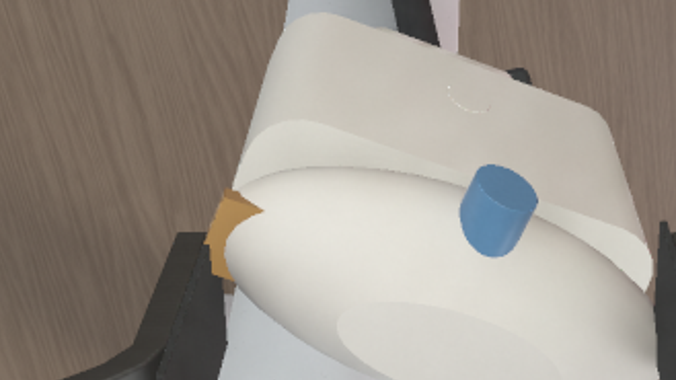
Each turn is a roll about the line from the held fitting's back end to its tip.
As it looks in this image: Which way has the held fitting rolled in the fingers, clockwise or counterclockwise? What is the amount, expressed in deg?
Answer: 23° clockwise
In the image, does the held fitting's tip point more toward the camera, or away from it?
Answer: away
